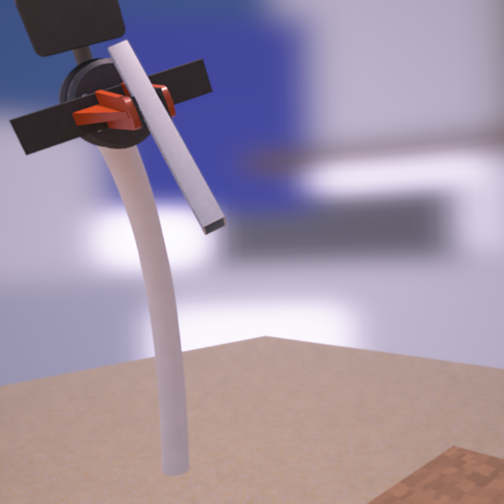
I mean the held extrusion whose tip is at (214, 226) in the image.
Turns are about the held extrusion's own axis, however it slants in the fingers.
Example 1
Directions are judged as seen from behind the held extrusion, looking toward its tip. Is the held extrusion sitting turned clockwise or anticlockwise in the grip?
clockwise
